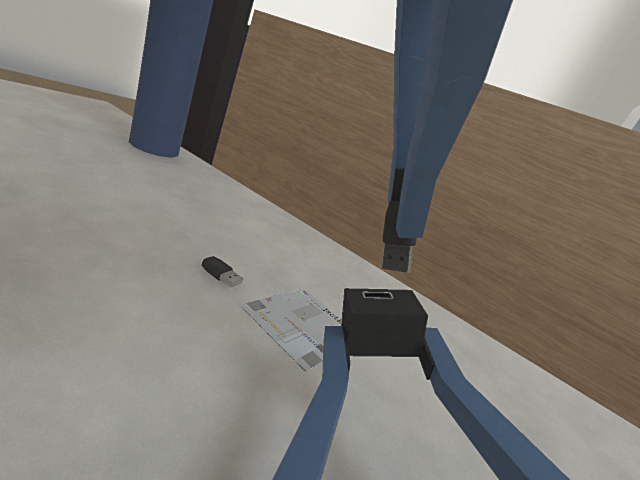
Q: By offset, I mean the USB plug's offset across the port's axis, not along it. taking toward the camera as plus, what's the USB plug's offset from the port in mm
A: -4 mm

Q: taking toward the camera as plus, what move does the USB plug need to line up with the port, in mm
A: +4 mm

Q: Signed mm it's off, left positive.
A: -6 mm

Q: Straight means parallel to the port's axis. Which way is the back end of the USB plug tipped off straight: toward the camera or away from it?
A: The back end is tipped away from the camera.

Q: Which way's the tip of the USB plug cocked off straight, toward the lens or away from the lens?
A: Toward

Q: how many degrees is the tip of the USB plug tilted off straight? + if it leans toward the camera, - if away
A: +21°
